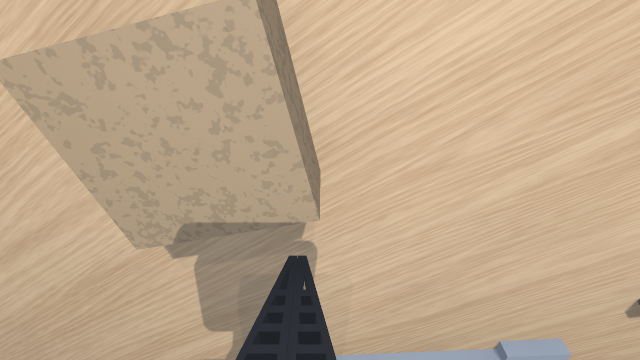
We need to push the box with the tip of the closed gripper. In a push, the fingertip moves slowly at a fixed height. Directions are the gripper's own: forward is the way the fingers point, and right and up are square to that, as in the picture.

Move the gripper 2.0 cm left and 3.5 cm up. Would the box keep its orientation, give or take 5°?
Yes

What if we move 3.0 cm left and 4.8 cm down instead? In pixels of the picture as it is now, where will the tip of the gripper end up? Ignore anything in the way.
(243, 325)

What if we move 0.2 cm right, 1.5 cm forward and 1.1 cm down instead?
(305, 250)
